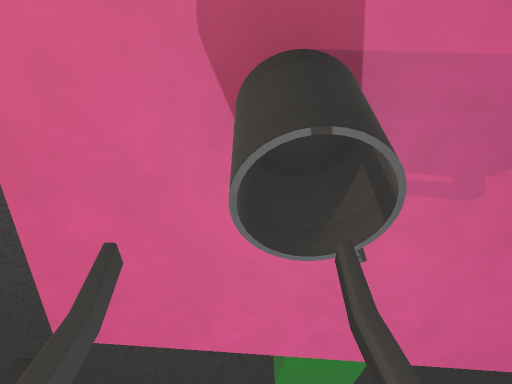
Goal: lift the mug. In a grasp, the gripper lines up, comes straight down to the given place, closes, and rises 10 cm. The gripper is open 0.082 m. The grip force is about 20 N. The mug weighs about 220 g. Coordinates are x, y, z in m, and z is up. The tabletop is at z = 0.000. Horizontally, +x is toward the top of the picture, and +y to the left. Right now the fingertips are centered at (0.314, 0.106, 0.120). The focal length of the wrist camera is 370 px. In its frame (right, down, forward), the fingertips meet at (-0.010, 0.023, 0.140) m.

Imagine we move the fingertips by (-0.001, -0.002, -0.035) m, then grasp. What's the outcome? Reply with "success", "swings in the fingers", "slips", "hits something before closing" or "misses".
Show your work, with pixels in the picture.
Open fingertips: (145, 196) and (326, 194)
Their height above the table: 0.085 m
Way in: clear.
The fingers overlap it by 0.003 m from their tips.
Width at the pads: 0.004 m
Once gripped, the pads press on it head-on.
Weight: about 220 g
Center of mass: (308, 151), 0.041 m horizontally from the middle of where it's gripped
The pads can hold that.
Answer: success

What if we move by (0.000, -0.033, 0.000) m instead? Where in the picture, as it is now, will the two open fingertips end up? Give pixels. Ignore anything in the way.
(206, 253) and (422, 251)
